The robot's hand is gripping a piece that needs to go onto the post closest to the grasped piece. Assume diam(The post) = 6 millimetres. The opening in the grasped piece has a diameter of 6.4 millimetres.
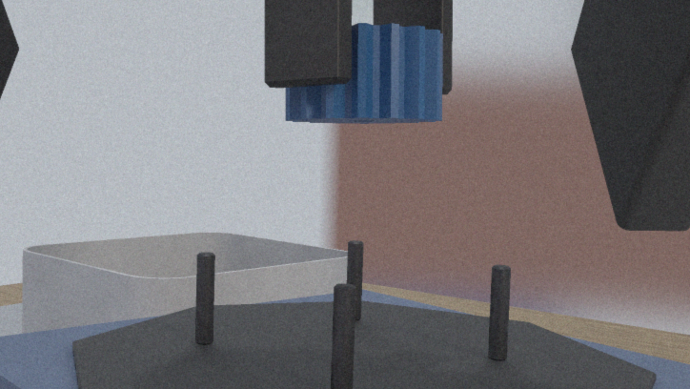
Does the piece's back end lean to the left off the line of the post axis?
Yes
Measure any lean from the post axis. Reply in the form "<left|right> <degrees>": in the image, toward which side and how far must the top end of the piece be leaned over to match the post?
right 2
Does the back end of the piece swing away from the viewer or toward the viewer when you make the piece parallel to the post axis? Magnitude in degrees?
Toward, 1 degree
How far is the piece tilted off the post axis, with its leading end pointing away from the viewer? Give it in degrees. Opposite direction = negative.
-1
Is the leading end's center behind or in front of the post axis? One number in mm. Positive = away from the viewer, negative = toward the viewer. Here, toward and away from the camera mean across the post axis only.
0.6
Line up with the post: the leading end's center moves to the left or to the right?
Left
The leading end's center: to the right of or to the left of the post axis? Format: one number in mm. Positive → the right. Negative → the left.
3.4
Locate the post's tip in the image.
x=345, y=285
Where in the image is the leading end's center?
x=363, y=121
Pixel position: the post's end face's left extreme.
x=336, y=284
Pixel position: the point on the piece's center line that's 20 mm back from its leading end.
x=363, y=45
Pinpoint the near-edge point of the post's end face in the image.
x=344, y=286
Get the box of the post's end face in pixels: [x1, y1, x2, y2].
[336, 283, 353, 286]
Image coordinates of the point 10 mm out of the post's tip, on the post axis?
x=346, y=248
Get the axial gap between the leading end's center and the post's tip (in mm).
44.3 mm
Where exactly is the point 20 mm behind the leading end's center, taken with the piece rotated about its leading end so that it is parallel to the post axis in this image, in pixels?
x=365, y=45
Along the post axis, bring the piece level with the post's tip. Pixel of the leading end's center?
x=357, y=285
